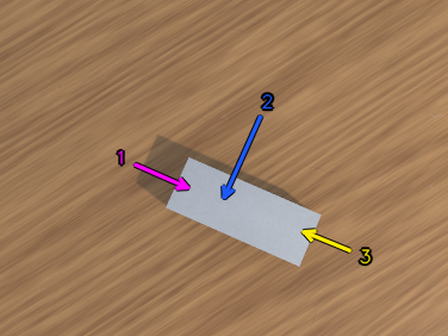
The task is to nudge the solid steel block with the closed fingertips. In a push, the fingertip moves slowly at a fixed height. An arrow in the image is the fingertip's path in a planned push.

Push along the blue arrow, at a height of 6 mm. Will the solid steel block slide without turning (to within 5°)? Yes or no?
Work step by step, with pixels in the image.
The push goes from (260, 116) to (224, 197).
In the image, it goes mostly down.
The center of mass is at (244, 212).
The push's line passes left of the center of mass.
Pushing down, left of the center of mass, turns it counterclockwise.
Answer: No
